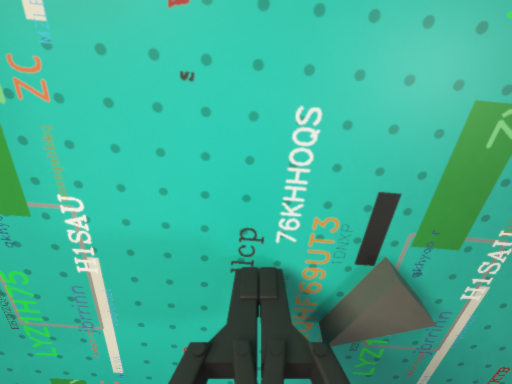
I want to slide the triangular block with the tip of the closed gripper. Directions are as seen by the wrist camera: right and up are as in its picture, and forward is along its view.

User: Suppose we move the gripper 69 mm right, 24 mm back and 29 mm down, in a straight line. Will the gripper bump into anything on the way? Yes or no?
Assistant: No
